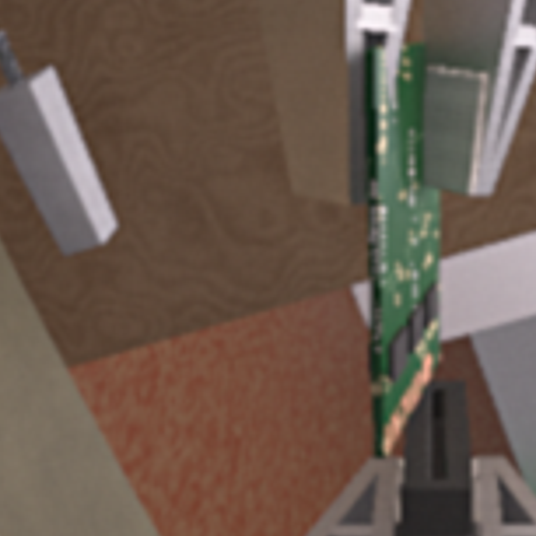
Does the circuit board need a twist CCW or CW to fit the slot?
It needs a 9° twist CCW.
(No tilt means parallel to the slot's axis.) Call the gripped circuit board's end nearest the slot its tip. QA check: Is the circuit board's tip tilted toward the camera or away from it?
The tip is tilted 3° away from the camera.
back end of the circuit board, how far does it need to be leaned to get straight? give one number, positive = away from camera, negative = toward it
+3°
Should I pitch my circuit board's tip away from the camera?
No.
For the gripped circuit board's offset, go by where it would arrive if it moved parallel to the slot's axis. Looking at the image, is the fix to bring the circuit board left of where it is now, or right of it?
The fix is to bring it right.
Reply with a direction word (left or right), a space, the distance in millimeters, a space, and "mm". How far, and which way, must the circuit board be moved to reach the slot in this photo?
right 4.1 mm
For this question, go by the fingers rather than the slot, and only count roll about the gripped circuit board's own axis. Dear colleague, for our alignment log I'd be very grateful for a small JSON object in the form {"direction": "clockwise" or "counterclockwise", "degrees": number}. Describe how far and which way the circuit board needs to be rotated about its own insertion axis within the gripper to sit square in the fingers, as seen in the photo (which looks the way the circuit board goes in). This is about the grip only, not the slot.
{"direction": "clockwise", "degrees": 27}
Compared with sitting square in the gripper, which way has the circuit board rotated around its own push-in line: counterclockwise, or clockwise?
It has rotated counterclockwise, by 27 degrees.
